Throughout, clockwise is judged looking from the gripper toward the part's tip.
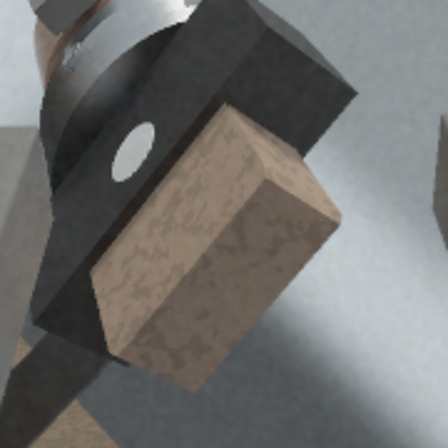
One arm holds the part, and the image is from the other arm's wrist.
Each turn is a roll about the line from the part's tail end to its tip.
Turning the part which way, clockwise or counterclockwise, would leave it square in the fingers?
Counterclockwise
